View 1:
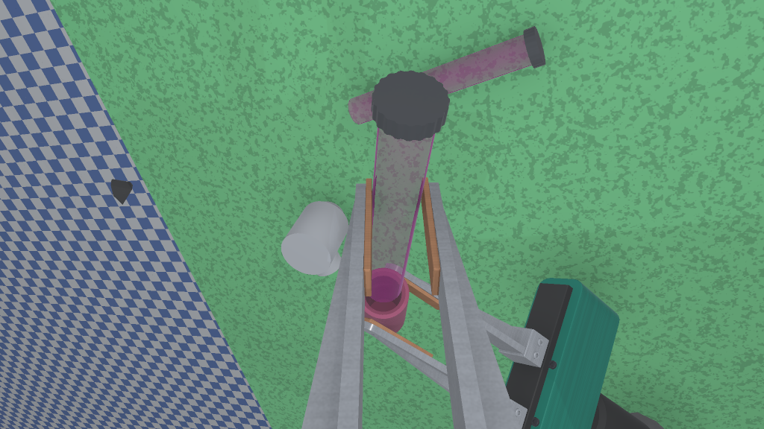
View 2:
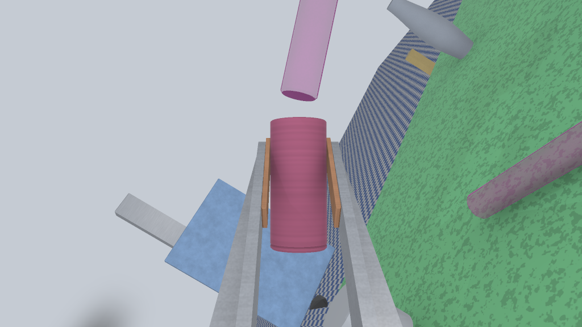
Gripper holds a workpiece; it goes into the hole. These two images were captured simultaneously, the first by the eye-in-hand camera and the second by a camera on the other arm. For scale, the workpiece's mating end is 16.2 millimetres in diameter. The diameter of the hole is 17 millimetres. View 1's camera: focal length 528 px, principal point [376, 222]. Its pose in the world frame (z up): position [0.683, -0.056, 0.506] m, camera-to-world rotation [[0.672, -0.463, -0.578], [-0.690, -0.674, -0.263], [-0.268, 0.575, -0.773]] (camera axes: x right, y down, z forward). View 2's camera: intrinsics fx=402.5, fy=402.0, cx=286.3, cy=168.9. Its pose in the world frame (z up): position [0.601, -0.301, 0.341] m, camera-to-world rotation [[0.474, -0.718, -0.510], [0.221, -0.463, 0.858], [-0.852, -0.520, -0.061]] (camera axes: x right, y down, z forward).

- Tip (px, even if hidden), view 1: [383, 286]
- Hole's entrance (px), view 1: [383, 292]
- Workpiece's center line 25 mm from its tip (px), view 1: [387, 259]
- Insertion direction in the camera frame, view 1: [0.02, 0.36, 0.93]
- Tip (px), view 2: [298, 96]
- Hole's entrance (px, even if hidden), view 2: [298, 121]
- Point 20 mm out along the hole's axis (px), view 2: [298, 75]
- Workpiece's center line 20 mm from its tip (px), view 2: [308, 51]
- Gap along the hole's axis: 11.0 mm
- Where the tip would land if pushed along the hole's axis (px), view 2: [298, 121]
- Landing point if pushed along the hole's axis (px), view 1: [383, 292]
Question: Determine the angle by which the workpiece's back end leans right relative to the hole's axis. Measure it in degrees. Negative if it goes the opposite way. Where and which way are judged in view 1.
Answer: 4.0
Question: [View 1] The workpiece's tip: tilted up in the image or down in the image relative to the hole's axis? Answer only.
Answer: Down
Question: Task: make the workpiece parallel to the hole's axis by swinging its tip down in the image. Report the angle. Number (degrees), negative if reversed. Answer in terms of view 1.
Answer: -11.5
